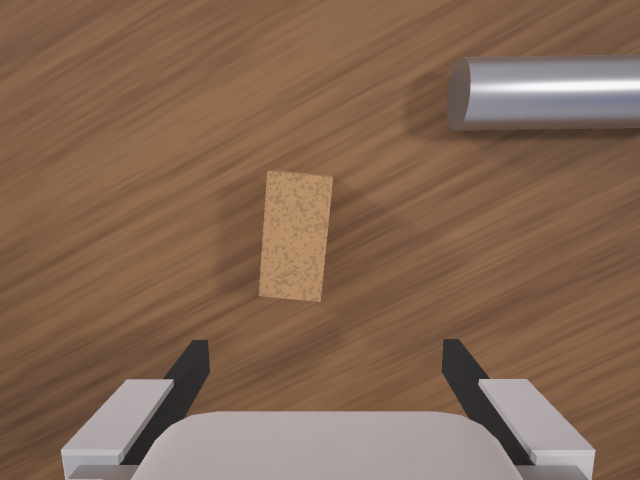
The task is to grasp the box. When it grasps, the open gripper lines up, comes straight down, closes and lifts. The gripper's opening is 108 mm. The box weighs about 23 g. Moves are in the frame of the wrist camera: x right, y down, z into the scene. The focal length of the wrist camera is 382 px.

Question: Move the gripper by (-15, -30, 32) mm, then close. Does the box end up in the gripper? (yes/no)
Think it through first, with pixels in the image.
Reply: Open fingertips: (199, 282) and (395, 281)
Their height above the table: 28 mm
Way in: clear.
The fingers overlap it by 18 mm from their tips.
Width at the pads: 31 mm
Once gripped, the pads press on it head-on.
Weight: about 23 g
Center of mass: (297, 231), 28 mm horizontally from the middle of where it's gripped
The pads can hold that.
Answer: yes

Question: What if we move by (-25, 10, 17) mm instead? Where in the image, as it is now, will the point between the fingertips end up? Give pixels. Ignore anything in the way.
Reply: (276, 364)

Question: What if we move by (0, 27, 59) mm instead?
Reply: (324, 369)

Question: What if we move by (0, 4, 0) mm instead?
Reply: (325, 362)

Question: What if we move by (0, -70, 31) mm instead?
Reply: (324, 208)

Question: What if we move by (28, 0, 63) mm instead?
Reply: (367, 324)

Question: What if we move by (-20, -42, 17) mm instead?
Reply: (286, 262)

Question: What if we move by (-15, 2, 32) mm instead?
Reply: (296, 340)

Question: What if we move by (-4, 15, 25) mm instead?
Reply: (316, 369)
